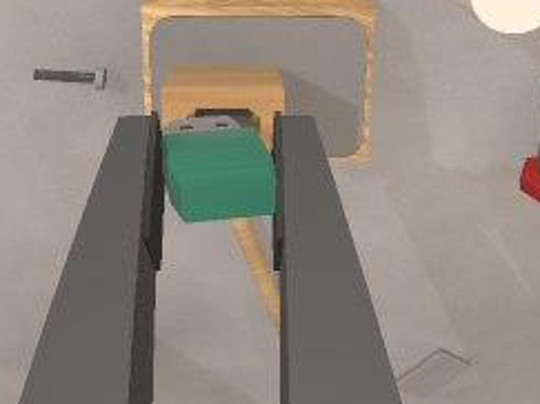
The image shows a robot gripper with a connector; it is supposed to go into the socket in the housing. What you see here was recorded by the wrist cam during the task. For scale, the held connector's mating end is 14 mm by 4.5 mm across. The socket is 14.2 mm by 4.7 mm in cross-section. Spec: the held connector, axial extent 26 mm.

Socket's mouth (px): (222, 120)
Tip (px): (200, 128)
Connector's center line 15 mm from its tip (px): (215, 165)
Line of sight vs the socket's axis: 15.3 deg
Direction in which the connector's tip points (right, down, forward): [-0.22, -0.47, 0.86]
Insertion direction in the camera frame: [0.00, -0.35, 0.94]
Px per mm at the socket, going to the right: 5.2
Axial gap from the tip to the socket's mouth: 10.2 mm
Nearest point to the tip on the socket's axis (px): (221, 135)
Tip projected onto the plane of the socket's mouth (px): (203, 114)

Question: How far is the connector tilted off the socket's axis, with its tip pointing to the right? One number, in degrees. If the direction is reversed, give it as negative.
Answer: -13.8

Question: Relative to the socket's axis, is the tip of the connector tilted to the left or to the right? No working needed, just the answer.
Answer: Left

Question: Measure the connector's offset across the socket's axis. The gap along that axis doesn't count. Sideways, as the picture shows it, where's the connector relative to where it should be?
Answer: Too far left

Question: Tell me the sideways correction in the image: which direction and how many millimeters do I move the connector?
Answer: Right, 3.9 mm

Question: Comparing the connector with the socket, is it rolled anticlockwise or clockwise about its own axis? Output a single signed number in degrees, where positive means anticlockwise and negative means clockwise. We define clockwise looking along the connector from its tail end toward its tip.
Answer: 0.0

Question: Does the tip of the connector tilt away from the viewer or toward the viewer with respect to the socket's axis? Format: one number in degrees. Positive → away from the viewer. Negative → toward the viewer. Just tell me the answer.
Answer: -5.5

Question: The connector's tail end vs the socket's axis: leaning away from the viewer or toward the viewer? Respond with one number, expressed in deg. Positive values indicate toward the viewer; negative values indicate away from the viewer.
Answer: -5.5

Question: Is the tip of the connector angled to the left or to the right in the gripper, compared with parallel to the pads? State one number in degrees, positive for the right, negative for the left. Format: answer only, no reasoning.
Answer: -12.6
